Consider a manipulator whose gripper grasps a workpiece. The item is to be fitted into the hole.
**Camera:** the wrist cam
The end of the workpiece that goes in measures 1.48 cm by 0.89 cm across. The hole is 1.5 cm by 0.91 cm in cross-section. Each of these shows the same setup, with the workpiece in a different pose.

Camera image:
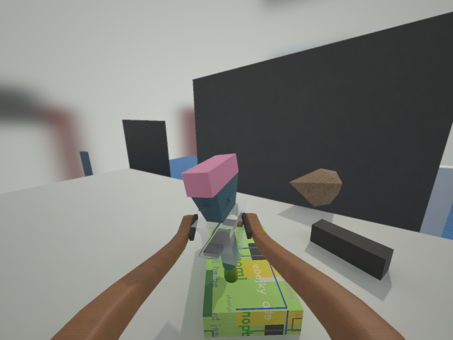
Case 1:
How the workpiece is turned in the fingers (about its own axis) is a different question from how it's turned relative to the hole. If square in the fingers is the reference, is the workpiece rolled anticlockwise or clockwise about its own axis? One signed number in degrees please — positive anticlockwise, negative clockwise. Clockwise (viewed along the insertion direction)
-25

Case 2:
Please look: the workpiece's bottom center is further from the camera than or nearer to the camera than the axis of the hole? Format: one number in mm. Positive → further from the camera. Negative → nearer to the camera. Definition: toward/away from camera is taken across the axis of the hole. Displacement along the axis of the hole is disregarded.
-1.6

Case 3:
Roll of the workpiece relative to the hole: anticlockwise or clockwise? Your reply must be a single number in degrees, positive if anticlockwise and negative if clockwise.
-25

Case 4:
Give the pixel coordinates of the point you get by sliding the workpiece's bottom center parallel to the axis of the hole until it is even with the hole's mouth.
(231, 274)

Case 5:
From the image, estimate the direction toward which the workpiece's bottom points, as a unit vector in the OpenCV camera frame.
[0.17, 0.96, 0.24]

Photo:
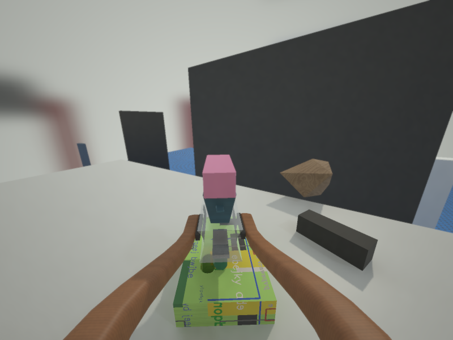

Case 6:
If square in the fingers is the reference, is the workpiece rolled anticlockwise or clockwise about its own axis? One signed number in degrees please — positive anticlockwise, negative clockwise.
0

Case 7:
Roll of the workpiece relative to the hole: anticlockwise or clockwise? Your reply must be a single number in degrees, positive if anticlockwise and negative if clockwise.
0

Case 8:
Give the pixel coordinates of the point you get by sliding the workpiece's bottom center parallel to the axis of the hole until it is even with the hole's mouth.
(220, 262)

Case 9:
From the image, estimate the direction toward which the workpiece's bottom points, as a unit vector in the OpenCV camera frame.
[0.02, 0.96, 0.28]
